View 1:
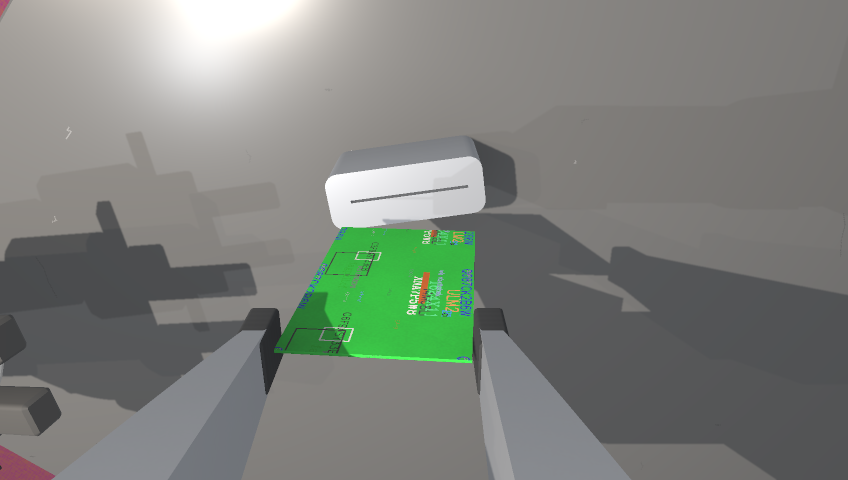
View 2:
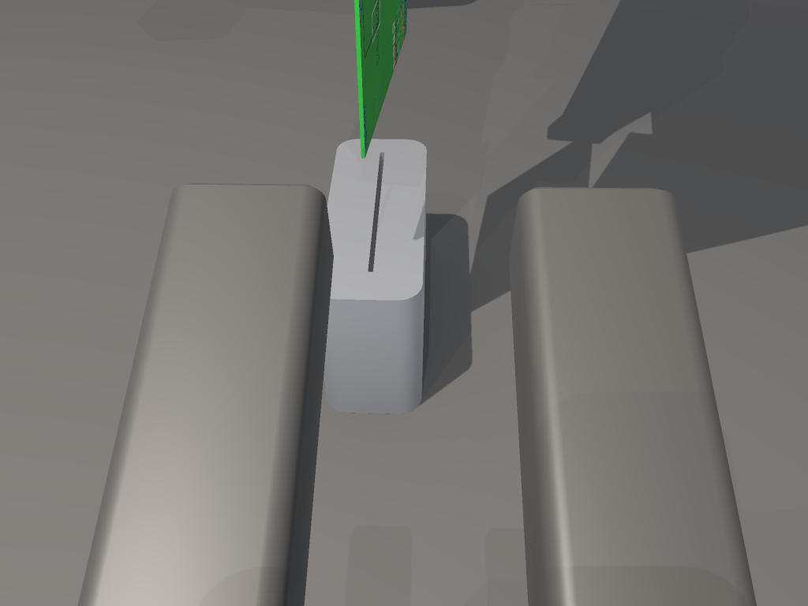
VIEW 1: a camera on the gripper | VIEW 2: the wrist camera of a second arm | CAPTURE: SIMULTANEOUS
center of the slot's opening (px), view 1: (409, 194)
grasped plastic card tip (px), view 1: (408, 229)
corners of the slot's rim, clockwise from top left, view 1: (352, 200), (465, 185), (466, 187), (353, 203)
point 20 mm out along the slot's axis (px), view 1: (408, 209)
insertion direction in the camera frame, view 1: [0.00, -0.39, 0.92]
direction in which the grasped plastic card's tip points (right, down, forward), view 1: [0.09, -0.41, 0.91]
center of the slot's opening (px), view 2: (376, 206)
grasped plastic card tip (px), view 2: (385, 90)
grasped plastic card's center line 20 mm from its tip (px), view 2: (384, 15)
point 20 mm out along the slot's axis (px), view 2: (374, 144)
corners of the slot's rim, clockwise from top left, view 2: (380, 154), (384, 154), (373, 269), (368, 269)
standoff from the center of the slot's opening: 35.7 mm
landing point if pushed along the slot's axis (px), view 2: (389, 207)
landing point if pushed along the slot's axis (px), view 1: (410, 201)

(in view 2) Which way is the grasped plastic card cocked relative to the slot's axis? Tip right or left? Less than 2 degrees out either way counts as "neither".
neither

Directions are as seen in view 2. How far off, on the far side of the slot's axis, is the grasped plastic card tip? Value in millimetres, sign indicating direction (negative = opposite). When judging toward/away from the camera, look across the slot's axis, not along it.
-0.4

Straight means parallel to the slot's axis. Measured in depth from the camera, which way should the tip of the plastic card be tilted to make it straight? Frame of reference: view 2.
Toward the camera

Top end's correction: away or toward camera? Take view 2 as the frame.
away

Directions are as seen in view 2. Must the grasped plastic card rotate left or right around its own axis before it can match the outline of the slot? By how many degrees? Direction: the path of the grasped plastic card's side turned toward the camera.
right, 8 degrees

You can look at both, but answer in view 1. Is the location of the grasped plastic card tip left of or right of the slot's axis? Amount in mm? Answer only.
right, 0.6 mm

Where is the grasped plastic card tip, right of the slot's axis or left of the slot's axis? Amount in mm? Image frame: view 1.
right, 0.6 mm
